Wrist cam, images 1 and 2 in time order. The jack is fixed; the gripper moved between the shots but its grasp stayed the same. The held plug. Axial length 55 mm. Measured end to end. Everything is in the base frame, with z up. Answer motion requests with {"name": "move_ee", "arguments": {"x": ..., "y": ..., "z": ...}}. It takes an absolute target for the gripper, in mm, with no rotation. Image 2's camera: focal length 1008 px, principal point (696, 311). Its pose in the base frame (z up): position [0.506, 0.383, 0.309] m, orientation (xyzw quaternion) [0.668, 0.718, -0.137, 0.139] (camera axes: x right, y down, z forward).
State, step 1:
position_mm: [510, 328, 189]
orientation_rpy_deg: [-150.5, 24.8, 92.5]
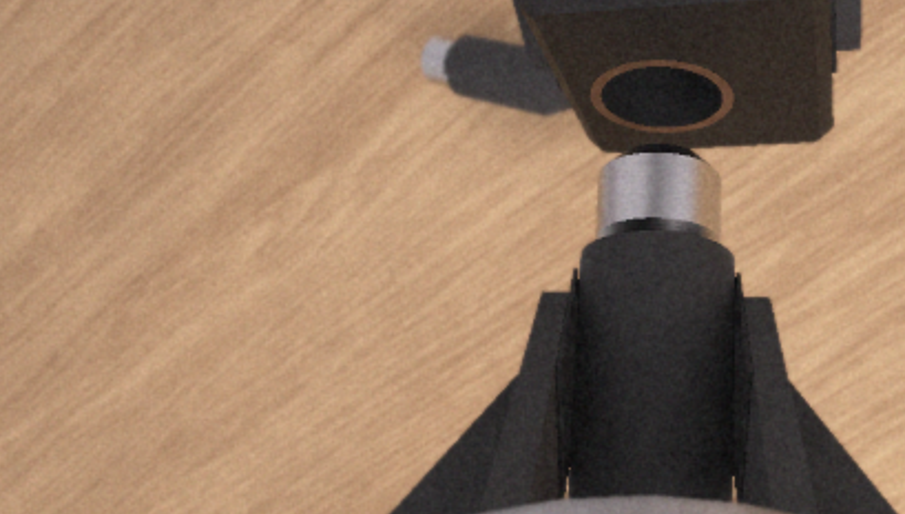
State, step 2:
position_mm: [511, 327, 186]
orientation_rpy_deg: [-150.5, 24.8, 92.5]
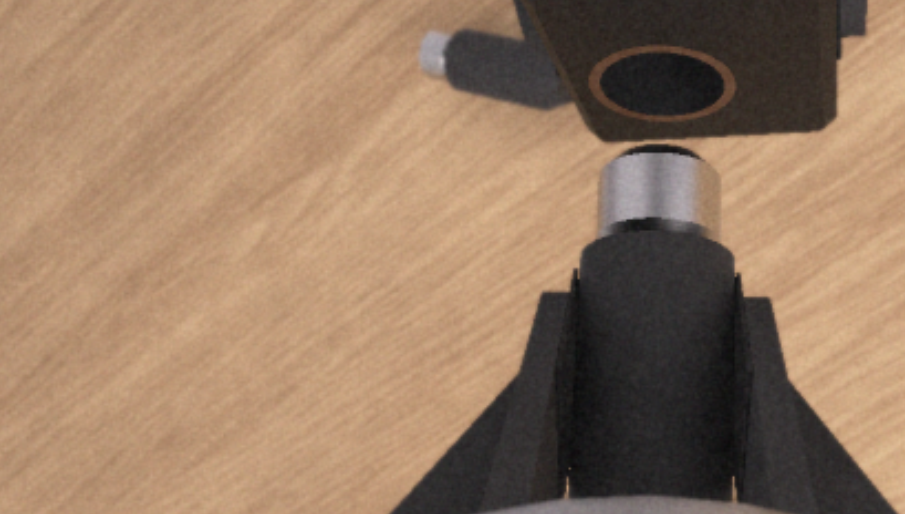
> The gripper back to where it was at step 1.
{"name": "move_ee", "arguments": {"x": 510, "y": 328, "z": 189}}
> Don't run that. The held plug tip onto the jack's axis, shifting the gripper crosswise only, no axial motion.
{"name": "move_ee", "arguments": {"x": 511, "y": 327, "z": 186}}
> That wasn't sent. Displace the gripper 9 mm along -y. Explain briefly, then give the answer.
Now at [511, 327, 186]
Move by [0, -9, 0]
x: 511 + 0 = 511
y: 327 - 9 = 318
z: 186 + 0 = 186
=> {"name": "move_ee", "arguments": {"x": 511, "y": 318, "z": 186}}
